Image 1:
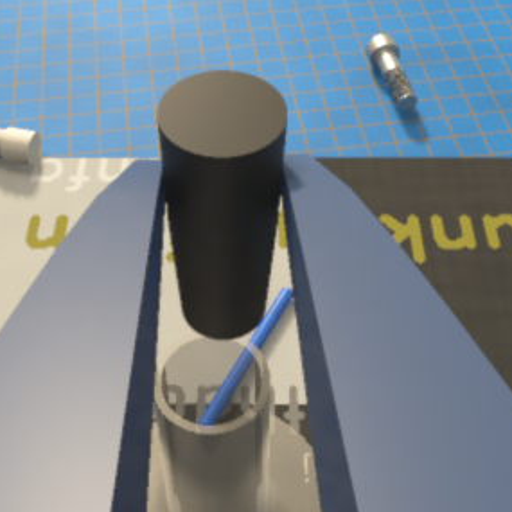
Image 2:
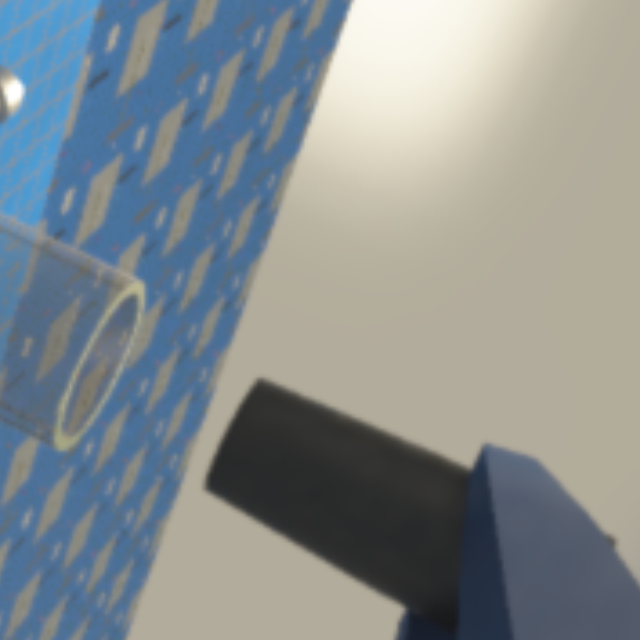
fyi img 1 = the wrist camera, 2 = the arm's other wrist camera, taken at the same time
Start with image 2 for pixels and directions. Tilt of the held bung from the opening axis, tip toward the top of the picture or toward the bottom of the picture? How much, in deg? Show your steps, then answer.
Tip at (233, 433)
20 mm back along its center line: (400, 519)
If it were straight, that would be at (401, 517)
The difference has a component of 2.3 px toward the bottom of the picture
At about 9.53 px/mm, that's 2.3 / 9.53 = 0.2 mm
Its back end leans asin(0.2 / 20) = 1° that way, so its tip points toward the top of the picture
Final answer: 1° up
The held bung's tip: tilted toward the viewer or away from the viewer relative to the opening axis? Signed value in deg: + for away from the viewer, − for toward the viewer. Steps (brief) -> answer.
If it were straight, the held bung would be seen about 82° from end-on
It's seen about 83° from end-on
Its back end leans 83 - 82 = 1° away from the viewer, so its tip points toward the viewer
Final answer: -1
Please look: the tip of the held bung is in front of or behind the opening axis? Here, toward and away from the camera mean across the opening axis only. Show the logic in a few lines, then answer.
Image 2: tip at (233, 433), opening at (101, 366)
Image 1: tip at (223, 304), opening at (211, 379)
Let g be the gap along the axis, d the offset away from image 2's camera, and s the offset downward in image 2
s ≈ 0.2 mm
In image 2 it looks 15.7 mm out along the axis: 0.98 g + 0.22 d = 15.7
In image 1 it looks 11.3 mm out along the axis: 0.53 g + 0.72 d - 0.44 s = 11.3
Solving: g = 14.9 mm, d = 4.8 mm
Final answer: Behind
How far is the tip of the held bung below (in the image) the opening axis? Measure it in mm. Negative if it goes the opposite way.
0.2
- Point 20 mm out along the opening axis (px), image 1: (207, 306)
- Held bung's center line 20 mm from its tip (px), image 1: (223, 220)
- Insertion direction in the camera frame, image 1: [0.02, 0.73, 0.68]
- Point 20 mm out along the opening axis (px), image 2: (270, 450)
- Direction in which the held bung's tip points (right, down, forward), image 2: [-0.89, -0.45, 0.10]
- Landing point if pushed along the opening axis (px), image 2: (108, 372)
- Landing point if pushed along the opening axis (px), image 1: (225, 358)
